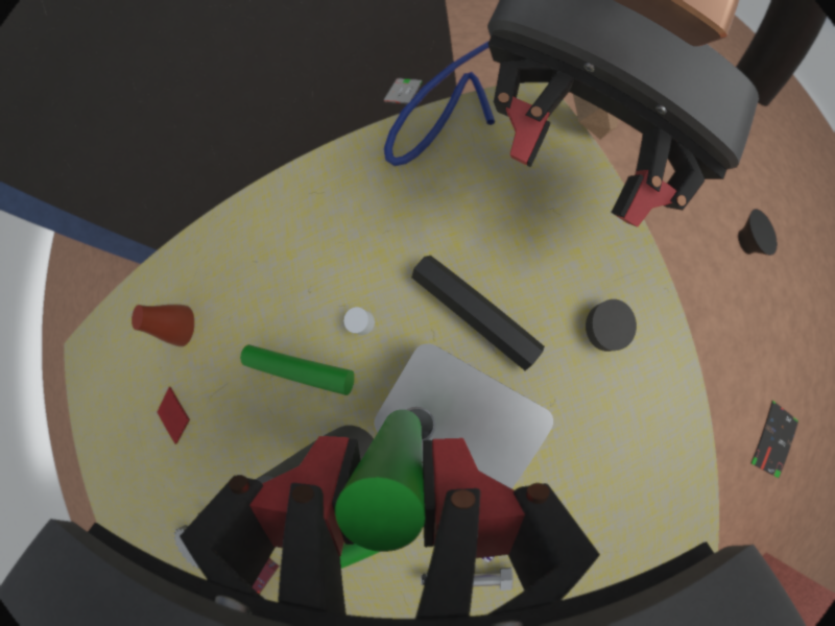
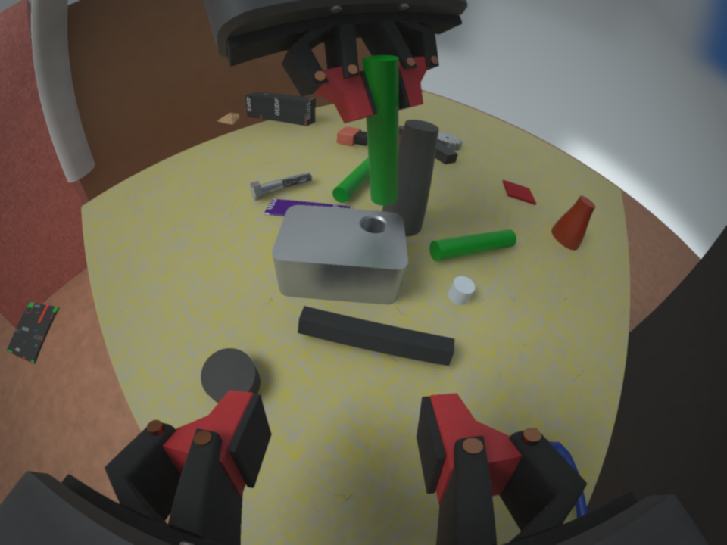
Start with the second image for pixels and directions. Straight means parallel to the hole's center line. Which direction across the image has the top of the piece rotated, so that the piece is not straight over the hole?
Left
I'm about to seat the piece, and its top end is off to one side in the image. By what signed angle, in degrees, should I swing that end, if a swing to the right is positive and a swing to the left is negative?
8.0°
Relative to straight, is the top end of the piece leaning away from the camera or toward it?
It leans 5.6 degrees toward the camera.
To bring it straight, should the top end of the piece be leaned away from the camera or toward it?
Lean it 5.6 degrees away from the camera.
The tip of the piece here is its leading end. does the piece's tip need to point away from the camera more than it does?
no
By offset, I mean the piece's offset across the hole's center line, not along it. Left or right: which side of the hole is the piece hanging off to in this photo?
right
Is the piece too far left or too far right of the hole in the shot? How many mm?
Right, 3.8 mm
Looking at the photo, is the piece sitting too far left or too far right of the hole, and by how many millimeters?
Too far right, 3.8 mm
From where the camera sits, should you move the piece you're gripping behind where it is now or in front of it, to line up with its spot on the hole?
Behind
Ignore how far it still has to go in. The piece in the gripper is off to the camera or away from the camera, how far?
To the camera, 1.0 mm.
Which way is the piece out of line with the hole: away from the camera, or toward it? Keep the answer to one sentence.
It is out of line toward the camera.
